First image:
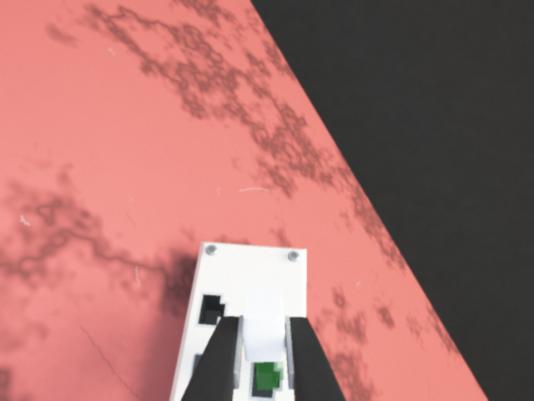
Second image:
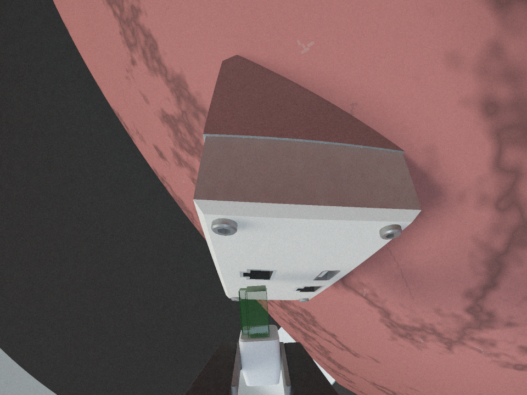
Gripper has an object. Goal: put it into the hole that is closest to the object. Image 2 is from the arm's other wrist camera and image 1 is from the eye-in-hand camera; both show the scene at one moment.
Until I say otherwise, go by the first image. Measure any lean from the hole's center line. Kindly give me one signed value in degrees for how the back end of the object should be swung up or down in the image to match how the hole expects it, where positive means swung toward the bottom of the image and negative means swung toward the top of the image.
+21°
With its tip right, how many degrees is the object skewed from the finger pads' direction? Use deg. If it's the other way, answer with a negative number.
3
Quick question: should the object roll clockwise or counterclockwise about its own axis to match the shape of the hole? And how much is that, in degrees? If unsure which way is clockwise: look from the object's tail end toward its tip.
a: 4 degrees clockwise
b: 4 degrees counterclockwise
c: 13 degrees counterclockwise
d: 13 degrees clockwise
a
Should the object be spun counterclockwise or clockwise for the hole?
Clockwise
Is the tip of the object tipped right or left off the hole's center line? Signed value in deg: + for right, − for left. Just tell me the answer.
5
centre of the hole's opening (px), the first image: (263, 378)
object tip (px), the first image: (267, 374)
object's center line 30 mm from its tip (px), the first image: (262, 309)
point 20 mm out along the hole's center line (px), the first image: (264, 360)
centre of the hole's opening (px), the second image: (260, 275)
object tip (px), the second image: (256, 288)
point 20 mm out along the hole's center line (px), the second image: (259, 336)
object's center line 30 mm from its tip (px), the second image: (262, 370)
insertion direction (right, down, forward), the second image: [0.01, -0.85, 0.52]
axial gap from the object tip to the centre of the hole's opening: 4 mm
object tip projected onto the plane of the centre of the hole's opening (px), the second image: (256, 275)
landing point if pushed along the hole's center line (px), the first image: (267, 378)
